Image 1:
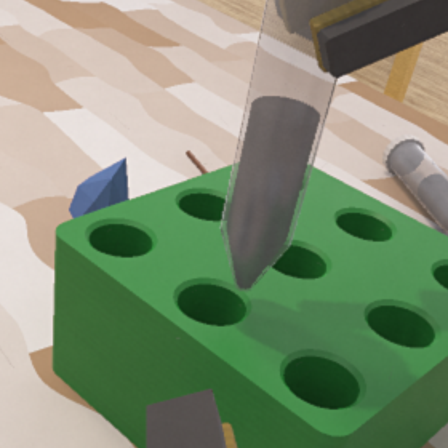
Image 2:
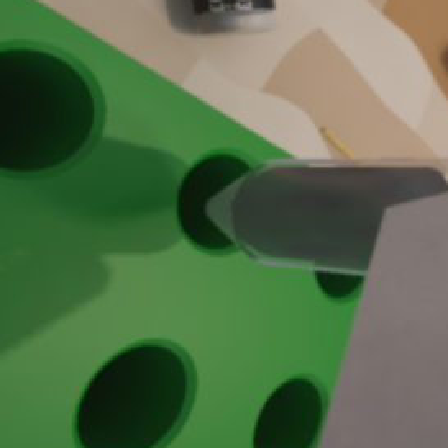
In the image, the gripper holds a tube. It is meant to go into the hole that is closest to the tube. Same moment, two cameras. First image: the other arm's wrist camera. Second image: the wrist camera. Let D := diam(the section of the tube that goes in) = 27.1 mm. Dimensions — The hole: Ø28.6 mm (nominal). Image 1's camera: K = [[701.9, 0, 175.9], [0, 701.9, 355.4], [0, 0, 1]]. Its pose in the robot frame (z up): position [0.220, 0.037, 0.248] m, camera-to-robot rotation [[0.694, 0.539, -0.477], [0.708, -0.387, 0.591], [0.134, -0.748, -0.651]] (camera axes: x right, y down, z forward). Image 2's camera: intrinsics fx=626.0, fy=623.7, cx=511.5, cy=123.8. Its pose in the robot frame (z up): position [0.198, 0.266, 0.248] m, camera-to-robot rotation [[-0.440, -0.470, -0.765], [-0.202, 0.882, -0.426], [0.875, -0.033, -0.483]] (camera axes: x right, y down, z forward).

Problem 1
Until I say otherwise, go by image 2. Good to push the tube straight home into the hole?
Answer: No. Move the tube 2.1 mm up in the image and 10.6 mm farther from the camera. Then guide it straight in.
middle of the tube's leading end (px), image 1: x=243, y=286
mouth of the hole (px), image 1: x=212, y=300
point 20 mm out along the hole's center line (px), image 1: x=221, y=259
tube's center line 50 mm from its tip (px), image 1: x=271, y=170
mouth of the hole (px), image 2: x=226, y=201
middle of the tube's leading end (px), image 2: x=216, y=208
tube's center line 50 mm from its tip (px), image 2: x=352, y=215
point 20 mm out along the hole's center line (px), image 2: x=272, y=203
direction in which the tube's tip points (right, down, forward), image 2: [-0.87, 0.03, 0.48]
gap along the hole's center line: 10.6 mm
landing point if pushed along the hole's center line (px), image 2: x=192, y=207
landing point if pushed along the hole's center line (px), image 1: x=238, y=307
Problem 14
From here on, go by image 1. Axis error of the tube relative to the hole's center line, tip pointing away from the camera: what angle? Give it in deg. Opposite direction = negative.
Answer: 0
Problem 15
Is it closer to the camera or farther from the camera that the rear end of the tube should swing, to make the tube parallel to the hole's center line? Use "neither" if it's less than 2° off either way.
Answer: neither
